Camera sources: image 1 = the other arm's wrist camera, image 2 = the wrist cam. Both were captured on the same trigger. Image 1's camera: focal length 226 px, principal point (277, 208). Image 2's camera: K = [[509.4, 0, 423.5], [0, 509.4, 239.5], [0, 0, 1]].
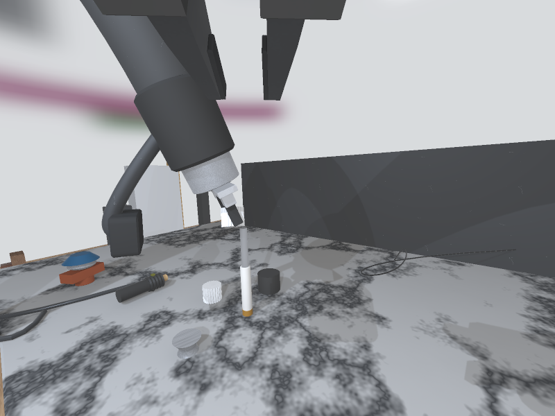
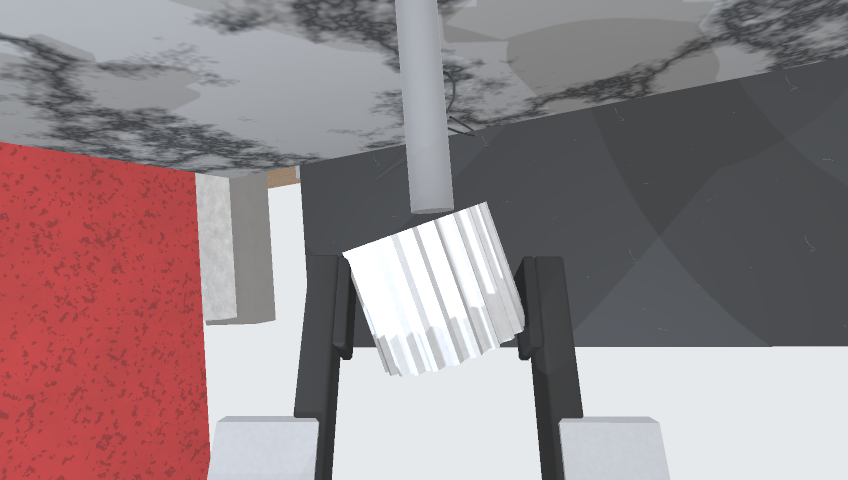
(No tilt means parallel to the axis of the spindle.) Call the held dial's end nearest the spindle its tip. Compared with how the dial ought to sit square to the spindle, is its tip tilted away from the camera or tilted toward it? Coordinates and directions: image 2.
Toward it
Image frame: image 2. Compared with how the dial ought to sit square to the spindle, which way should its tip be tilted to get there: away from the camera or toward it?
Away from the camera
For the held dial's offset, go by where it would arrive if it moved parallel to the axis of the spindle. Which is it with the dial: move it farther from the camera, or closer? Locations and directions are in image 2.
Move it farther from the camera, 13.4 mm.
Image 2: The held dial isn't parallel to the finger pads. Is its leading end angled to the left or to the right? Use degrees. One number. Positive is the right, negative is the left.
-20
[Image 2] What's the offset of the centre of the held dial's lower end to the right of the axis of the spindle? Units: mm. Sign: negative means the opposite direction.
-3.7
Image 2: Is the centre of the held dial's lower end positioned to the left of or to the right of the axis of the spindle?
Left
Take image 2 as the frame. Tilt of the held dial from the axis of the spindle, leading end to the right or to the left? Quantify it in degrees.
Left, 15°
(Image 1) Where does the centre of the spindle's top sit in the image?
(243, 227)
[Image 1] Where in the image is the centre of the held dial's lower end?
(233, 226)
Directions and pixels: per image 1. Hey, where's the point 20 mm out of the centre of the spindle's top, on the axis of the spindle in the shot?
(242, 212)
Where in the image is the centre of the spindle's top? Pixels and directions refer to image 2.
(432, 210)
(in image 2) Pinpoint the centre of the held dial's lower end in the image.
(414, 227)
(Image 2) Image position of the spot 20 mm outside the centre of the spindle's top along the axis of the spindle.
(440, 307)
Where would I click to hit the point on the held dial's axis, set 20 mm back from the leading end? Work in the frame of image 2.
(451, 331)
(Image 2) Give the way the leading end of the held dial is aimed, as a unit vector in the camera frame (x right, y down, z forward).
[-0.34, -0.94, -0.03]
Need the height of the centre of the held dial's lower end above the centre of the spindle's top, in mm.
4.1 mm
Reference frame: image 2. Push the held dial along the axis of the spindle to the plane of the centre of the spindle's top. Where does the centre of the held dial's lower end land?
(412, 204)
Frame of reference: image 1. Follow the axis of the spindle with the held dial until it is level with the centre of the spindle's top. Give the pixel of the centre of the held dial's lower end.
(233, 229)
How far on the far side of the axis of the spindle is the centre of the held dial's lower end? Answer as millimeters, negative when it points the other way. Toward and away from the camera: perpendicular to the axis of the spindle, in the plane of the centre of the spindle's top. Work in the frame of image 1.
-7.2
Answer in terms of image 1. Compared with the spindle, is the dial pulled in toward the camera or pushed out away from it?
Pulled in
